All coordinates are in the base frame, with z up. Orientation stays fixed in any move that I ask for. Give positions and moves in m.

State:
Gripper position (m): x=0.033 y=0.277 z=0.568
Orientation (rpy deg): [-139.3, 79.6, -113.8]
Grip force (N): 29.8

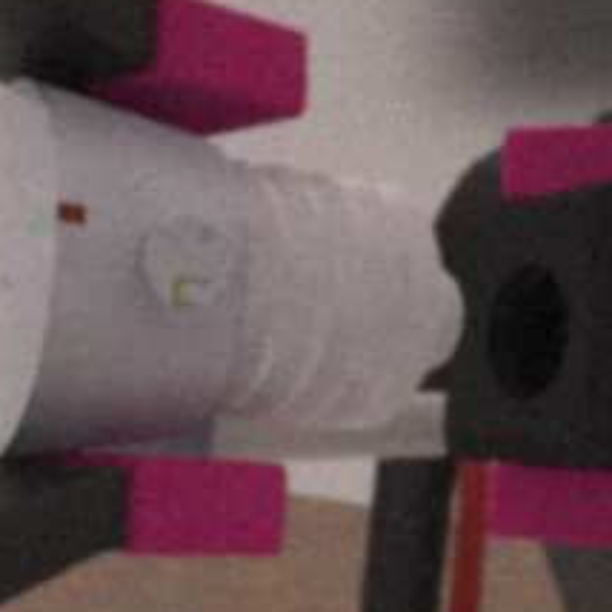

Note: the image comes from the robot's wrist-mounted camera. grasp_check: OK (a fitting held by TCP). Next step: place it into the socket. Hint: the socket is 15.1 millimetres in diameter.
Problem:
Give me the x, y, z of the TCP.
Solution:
x=0.033 y=0.277 z=0.568
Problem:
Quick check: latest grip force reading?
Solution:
29.8 N
